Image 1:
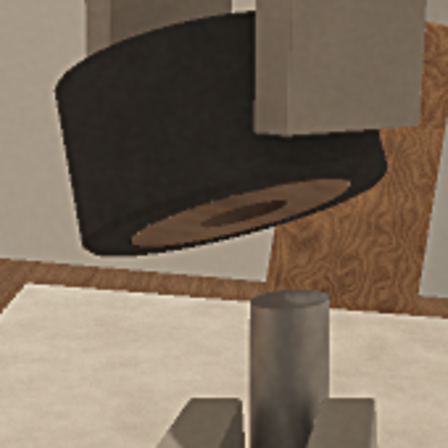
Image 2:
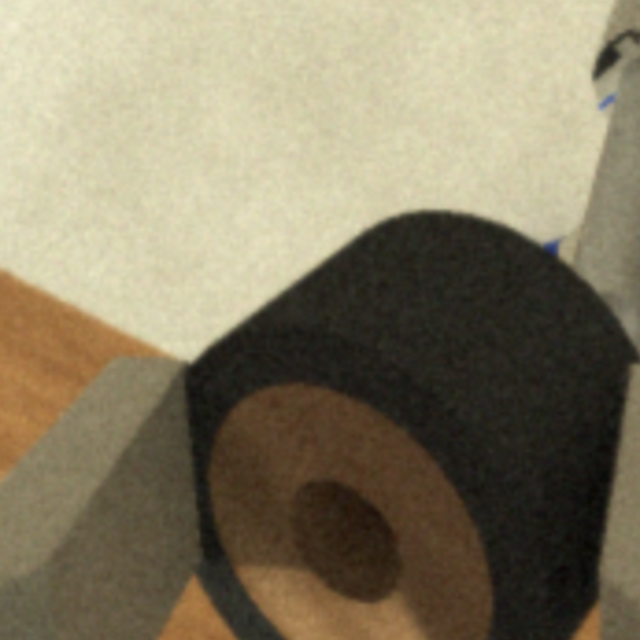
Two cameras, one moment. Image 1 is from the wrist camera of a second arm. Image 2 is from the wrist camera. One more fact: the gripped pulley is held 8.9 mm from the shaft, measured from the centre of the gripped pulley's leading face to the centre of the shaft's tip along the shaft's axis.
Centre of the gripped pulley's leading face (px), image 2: [486, 393]
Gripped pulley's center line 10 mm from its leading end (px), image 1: [227, 137]
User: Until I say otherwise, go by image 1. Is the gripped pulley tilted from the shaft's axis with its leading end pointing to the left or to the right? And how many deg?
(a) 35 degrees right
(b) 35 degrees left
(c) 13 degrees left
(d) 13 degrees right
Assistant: d
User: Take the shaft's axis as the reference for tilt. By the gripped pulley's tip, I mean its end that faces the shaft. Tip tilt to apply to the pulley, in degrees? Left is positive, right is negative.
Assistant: +13°
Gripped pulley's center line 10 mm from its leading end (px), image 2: [419, 463]
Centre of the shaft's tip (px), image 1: [290, 299]
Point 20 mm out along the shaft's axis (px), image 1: [291, 128]
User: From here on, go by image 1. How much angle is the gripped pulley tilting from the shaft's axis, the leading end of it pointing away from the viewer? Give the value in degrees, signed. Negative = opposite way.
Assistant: -19
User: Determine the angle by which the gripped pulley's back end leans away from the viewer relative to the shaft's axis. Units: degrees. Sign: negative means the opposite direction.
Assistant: 19
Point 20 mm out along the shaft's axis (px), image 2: [574, 474]
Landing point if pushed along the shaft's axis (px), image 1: [243, 286]
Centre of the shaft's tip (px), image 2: [602, 334]
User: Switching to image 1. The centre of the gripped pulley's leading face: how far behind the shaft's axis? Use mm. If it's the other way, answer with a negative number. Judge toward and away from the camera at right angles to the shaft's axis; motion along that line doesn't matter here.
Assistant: 7.7
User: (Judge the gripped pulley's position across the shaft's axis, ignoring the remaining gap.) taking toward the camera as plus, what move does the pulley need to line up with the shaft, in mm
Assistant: +7.7 mm
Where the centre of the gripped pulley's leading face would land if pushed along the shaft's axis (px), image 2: [504, 336]
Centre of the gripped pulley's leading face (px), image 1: [244, 213]
